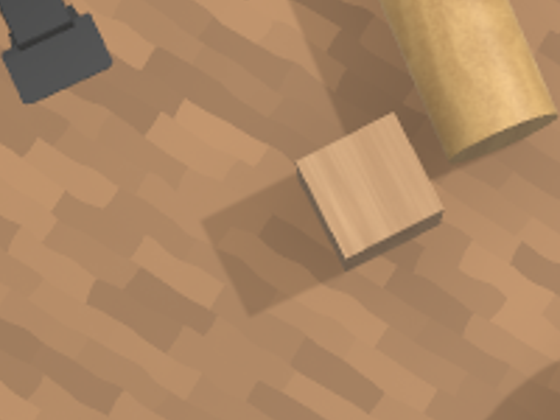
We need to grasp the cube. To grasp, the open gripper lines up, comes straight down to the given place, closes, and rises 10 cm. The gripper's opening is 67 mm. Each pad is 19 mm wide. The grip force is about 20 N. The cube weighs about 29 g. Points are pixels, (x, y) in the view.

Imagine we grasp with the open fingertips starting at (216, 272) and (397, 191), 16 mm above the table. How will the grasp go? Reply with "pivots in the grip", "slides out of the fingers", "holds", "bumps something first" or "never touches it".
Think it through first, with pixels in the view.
Way in: a finger hits the cube at (390, 155).
Answer: bumps something first
